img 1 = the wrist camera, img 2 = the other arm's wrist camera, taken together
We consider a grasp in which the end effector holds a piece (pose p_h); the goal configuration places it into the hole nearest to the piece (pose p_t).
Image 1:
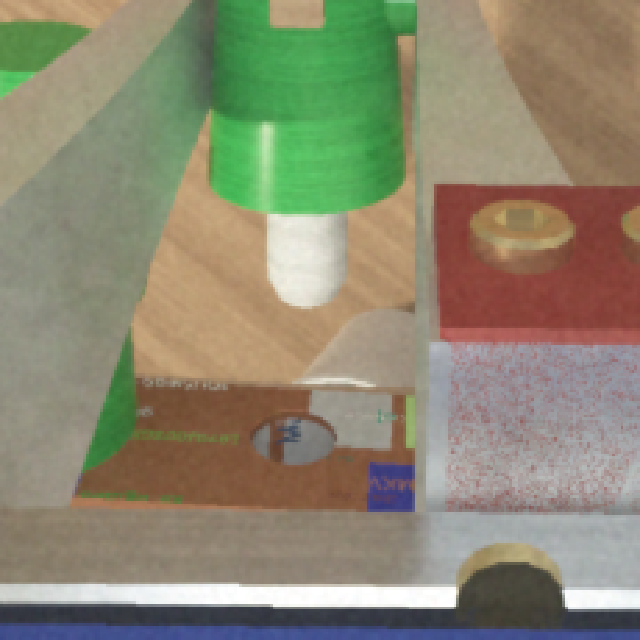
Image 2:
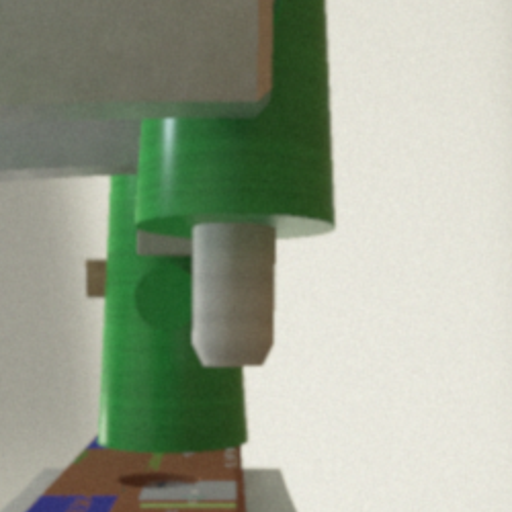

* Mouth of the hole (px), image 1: (294, 435)
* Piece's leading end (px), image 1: (308, 291)
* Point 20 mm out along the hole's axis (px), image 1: (301, 306)
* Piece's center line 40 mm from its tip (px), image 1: (306, 20)
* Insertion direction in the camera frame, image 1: [-0.08, 0.95, 0.30]
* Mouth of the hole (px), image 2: (159, 479)
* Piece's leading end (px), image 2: (233, 366)
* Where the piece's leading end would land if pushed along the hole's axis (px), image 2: (233, 479)
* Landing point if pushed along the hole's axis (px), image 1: (302, 390)

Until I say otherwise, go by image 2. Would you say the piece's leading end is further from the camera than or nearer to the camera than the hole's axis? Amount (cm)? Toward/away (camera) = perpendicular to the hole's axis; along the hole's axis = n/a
Nearer, 0.06 cm

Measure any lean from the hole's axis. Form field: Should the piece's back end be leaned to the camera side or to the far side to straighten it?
The back end should be leaned 3° to the camera side.

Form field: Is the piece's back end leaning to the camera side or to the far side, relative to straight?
The back end leans 3° to the far side.

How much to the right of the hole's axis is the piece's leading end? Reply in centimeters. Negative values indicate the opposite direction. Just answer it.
1.05

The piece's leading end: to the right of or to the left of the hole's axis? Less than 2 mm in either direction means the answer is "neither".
Right

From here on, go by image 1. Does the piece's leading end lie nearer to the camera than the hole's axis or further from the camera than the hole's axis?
Further

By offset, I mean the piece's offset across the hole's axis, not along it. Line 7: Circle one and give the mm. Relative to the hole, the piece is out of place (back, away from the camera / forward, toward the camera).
Back, away from the camera, 10.5 mm
